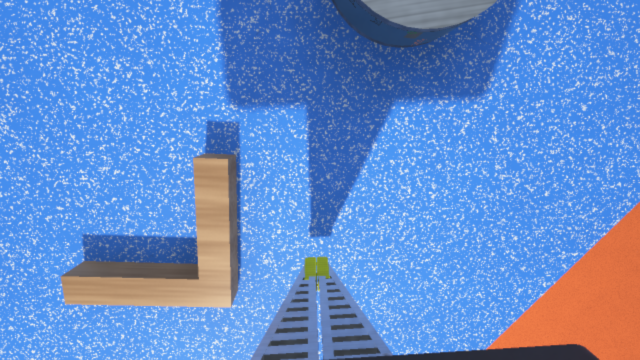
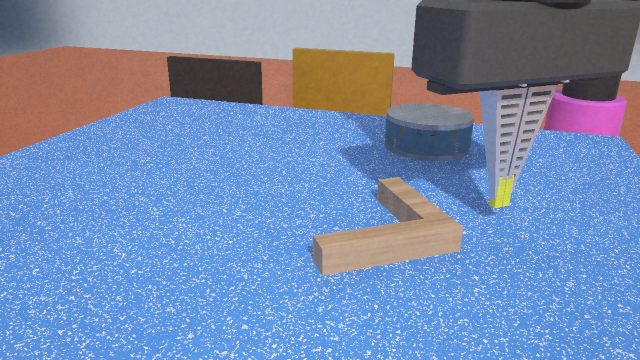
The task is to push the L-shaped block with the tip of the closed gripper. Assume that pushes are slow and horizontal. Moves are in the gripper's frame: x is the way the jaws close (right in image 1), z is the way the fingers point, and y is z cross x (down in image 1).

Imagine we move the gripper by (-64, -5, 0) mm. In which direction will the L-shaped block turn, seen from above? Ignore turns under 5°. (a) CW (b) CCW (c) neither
c
